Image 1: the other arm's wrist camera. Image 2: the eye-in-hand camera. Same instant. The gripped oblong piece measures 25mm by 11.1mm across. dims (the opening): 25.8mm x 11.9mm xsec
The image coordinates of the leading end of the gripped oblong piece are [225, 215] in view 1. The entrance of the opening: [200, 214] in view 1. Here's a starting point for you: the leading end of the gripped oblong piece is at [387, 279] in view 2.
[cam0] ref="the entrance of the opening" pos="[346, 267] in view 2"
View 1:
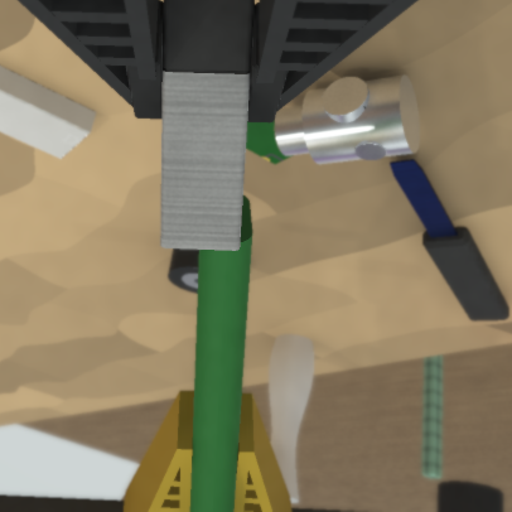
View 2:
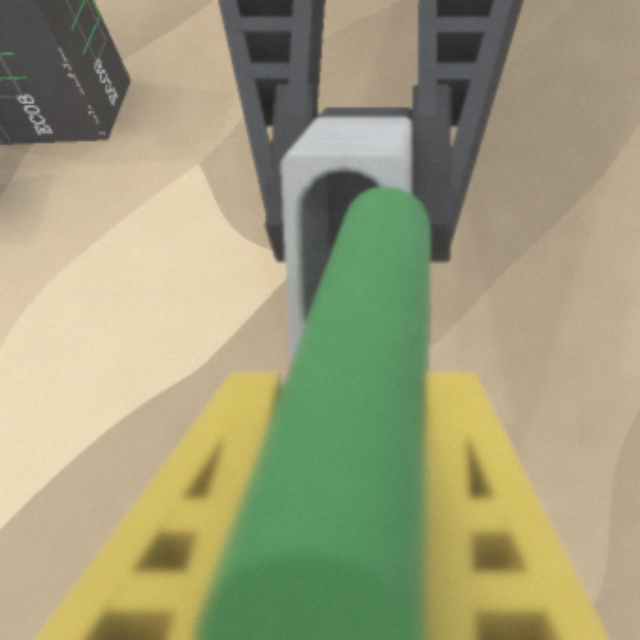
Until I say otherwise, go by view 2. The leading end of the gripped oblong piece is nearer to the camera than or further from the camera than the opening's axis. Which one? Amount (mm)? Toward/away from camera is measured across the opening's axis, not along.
0.2 mm further
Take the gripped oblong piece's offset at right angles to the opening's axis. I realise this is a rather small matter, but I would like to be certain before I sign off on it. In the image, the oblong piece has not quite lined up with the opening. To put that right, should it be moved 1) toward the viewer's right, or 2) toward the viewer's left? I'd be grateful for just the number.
2
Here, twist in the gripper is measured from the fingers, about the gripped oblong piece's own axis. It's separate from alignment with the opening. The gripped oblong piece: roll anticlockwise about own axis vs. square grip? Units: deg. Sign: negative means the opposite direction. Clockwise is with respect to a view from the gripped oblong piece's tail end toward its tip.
0
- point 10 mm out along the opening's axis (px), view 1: [199, 254]
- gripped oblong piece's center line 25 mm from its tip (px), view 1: [221, 310]
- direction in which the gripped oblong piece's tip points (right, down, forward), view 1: [0.02, -0.91, -0.42]
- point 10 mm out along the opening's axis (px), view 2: [339, 289]
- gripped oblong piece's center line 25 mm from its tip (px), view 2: [377, 344]
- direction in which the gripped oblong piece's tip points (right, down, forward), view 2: [0.00, -0.28, 0.96]
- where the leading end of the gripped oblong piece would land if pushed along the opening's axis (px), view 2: [387, 278]
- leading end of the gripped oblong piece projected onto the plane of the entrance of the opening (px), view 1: [226, 212]
